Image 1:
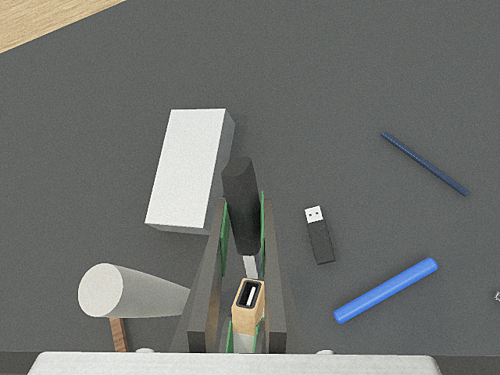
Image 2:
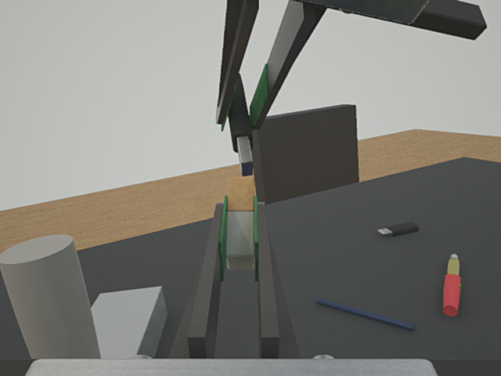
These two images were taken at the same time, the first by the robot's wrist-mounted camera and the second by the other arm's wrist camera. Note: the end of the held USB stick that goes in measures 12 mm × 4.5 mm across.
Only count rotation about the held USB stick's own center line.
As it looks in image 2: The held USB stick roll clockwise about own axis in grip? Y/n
No

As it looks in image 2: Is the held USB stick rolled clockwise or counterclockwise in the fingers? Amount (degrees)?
Counterclockwise, 14 deg

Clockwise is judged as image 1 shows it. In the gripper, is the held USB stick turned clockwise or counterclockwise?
Clockwise
